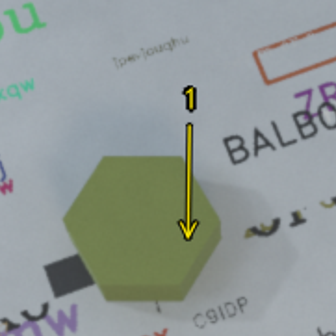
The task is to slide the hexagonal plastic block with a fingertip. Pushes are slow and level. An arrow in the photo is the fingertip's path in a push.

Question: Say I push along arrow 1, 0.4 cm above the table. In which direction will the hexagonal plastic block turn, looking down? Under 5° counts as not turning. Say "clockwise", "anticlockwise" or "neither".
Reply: clockwise

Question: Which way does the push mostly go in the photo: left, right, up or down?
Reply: down

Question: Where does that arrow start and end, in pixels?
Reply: From [189, 125] to [188, 237]
